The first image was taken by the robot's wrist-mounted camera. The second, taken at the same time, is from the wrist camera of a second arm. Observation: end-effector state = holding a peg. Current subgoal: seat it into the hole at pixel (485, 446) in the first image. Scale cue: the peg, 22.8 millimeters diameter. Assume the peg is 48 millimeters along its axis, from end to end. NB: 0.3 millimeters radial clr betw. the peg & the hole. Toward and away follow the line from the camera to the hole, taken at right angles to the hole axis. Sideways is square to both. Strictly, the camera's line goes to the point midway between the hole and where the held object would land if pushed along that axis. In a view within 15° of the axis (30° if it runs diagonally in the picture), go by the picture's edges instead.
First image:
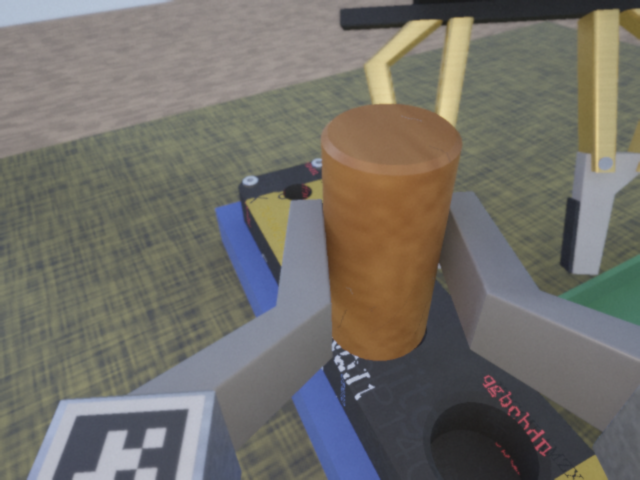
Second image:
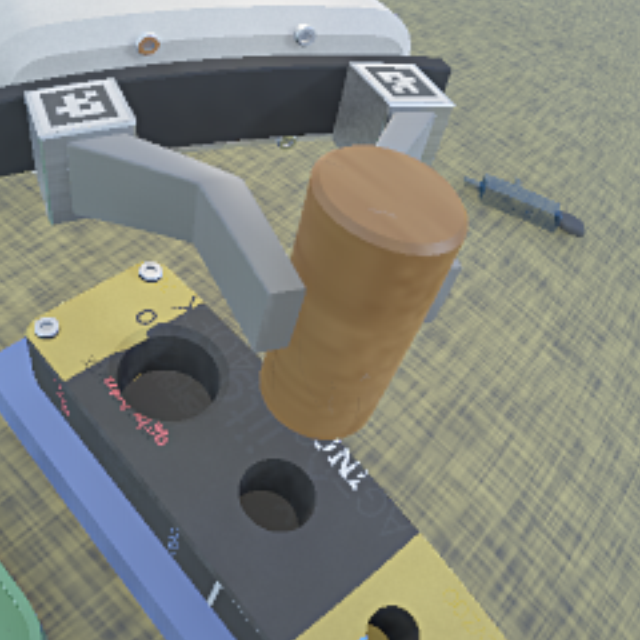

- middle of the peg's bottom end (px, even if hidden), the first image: (375,320)
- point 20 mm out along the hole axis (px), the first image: (506,398)
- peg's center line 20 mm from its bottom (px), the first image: (380,258)
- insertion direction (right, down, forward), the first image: [0.02, 0.77, 0.64]
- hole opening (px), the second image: (168,371)
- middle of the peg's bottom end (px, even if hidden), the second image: (316,390)
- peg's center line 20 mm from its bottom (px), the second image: (344,323)
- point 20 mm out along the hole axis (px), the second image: (173,313)
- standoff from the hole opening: 18 mm
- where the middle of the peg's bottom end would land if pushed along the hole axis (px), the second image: (296,436)
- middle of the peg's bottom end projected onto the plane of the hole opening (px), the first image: (372,365)

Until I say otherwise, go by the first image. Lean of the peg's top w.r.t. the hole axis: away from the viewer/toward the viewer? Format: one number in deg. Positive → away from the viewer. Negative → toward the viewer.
0

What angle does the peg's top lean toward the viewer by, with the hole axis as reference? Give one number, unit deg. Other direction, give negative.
0

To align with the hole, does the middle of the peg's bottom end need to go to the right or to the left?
right

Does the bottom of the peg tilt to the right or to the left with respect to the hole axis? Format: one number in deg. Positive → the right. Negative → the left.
0

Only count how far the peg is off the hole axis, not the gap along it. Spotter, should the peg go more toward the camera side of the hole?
Yes

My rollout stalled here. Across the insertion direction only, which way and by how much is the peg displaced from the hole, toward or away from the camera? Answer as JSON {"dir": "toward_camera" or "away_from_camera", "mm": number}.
{"dir": "away_from_camera", "mm": 11}
